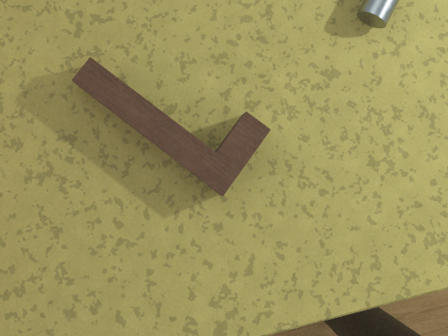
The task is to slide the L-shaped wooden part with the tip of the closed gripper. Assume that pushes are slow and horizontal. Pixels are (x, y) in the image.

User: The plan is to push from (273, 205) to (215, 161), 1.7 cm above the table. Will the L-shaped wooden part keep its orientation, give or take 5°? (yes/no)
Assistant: yes

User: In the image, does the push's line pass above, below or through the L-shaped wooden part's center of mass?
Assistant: Through it

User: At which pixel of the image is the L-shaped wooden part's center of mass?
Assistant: (173, 129)
